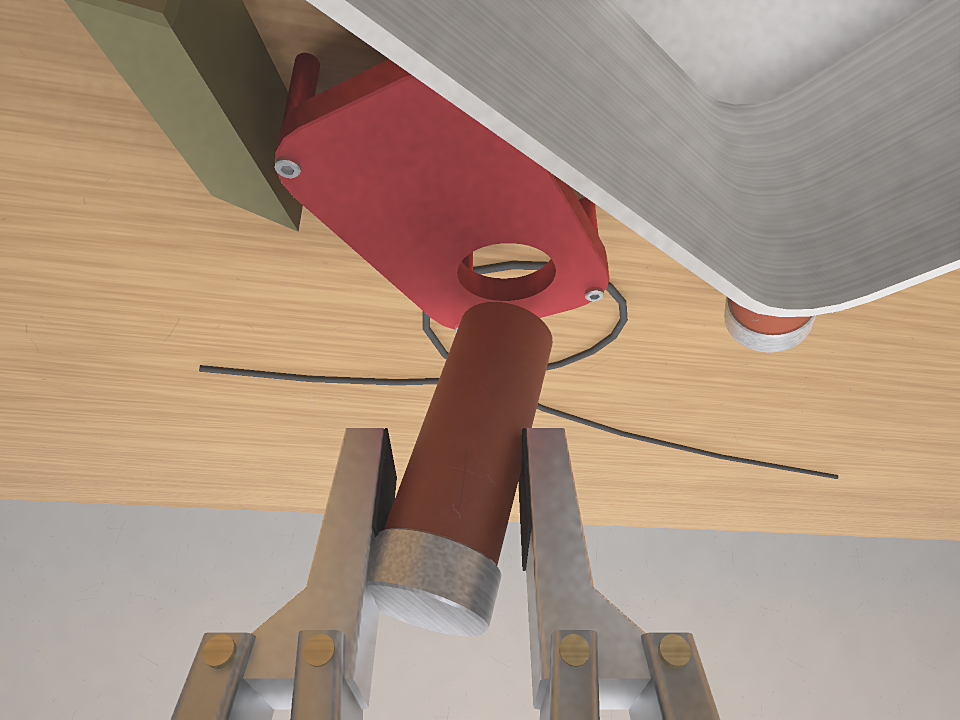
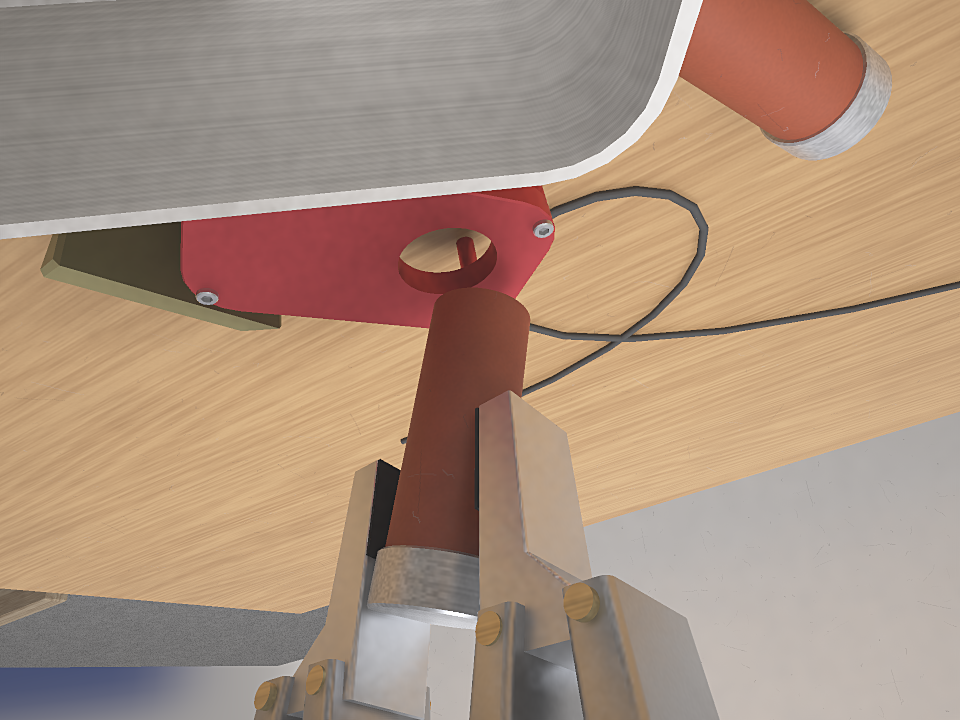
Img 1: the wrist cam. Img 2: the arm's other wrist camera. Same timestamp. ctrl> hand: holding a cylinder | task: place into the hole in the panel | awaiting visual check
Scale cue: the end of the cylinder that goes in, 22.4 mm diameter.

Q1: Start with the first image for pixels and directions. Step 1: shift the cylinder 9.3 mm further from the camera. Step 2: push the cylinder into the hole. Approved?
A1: Not yet. That move goes the wrong way. Swing the cylinder's rear end 14° to the right and 10° further from the camera, pivoting on its tip. Move the cylinder 9.3 mm nearer to the camera. Then push it straight in.
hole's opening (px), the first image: (506, 274)
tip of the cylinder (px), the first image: (506, 334)
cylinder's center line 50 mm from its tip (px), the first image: (444, 532)
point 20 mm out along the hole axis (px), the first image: (508, 350)
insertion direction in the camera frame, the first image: [0.00, -0.89, 0.46]
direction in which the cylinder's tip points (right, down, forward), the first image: [0.26, -0.78, 0.57]
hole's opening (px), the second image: (447, 263)
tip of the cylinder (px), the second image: (481, 315)
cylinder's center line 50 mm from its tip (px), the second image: (447, 535)
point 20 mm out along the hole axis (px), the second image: (460, 335)
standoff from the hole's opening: 10.8 mm
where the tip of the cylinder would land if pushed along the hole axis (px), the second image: (474, 279)
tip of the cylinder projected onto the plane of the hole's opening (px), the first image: (505, 296)
